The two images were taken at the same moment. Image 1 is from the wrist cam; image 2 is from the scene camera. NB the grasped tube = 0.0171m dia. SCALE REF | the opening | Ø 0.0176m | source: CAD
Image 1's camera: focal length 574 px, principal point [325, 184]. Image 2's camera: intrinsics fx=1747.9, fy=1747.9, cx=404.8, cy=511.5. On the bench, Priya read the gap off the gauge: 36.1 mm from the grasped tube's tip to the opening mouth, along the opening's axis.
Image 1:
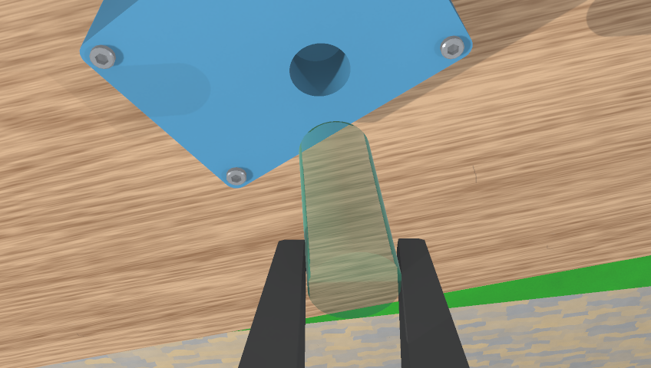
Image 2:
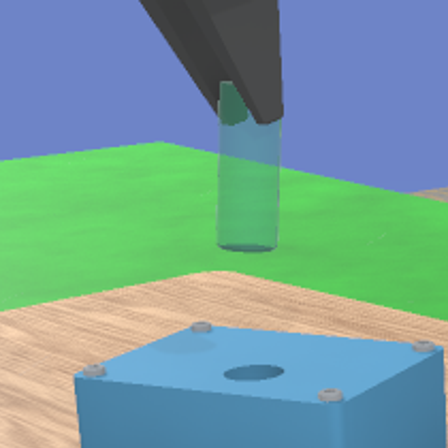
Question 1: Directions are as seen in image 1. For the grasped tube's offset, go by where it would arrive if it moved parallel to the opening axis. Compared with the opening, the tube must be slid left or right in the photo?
Left
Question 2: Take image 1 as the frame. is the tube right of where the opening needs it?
yes
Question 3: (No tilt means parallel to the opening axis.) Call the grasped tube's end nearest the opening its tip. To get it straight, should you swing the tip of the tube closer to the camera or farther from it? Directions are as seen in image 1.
closer
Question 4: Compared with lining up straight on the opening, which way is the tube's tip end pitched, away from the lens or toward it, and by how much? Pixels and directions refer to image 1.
Away from the lens, 6°
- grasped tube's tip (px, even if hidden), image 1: [334, 149]
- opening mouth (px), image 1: [320, 70]
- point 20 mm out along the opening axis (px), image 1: [324, 111]
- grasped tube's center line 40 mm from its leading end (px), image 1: [352, 268]
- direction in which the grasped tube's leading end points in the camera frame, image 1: [-0.07, -0.60, 0.80]
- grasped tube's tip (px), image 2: [246, 248]
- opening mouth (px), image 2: [253, 372]
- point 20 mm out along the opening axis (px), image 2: [248, 304]
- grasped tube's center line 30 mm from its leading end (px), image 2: [249, 138]
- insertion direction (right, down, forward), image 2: [0.04, 0.94, 0.34]
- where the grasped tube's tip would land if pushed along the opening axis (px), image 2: [256, 373]
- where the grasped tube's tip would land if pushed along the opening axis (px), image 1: [323, 70]
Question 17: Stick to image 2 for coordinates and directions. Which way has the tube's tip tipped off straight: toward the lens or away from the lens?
Toward the lens, by 2°.
